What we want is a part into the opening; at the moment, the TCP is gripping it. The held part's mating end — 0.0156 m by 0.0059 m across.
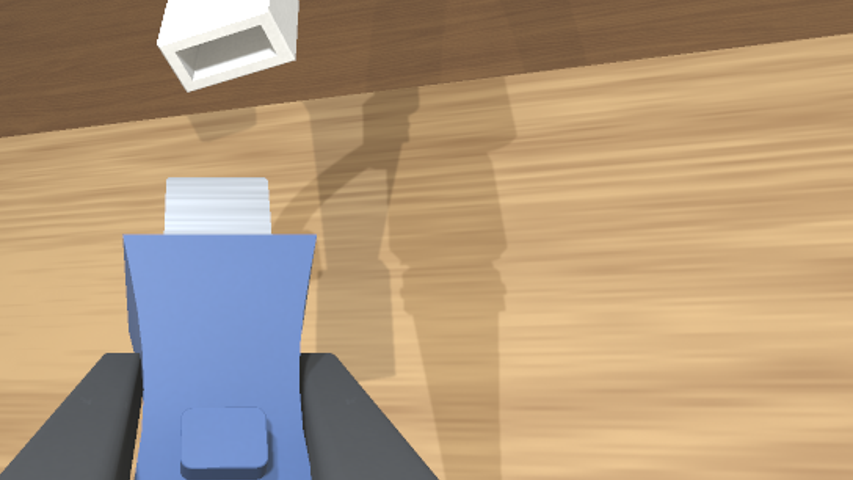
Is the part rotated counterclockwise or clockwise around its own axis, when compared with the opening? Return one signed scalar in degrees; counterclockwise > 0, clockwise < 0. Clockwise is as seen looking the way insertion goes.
-27

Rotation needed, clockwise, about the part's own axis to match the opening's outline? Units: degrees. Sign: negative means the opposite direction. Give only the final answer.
-27

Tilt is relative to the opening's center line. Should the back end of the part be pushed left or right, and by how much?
Left, 7°

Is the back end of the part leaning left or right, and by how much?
Right, 7°

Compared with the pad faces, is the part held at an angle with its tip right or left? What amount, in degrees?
1 deg left

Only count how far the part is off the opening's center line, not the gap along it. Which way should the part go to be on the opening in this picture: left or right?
left

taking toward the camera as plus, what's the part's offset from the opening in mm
-3.3 mm

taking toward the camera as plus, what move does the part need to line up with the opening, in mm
+3.3 mm

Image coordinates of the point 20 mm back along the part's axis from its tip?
(218, 299)

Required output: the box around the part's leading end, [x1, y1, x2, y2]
[169, 176, 264, 200]

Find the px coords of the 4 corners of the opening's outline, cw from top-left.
(174, 51), (260, 24), (277, 55), (192, 81)

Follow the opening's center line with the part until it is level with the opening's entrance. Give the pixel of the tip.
(233, 68)

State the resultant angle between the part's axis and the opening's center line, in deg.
7
